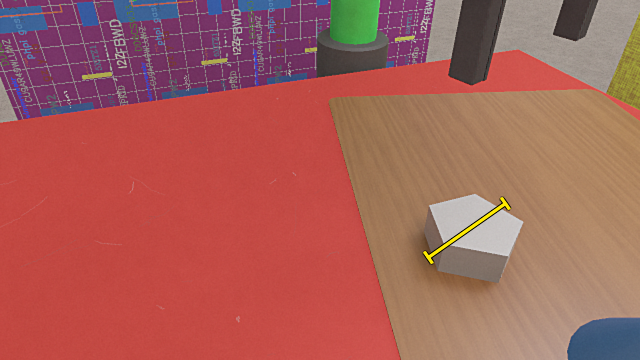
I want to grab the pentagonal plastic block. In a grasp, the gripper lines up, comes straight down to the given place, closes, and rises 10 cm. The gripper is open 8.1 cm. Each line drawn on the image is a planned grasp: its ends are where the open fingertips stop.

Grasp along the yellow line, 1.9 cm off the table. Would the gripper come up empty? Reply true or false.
false

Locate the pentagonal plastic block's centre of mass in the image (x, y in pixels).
(471, 236)
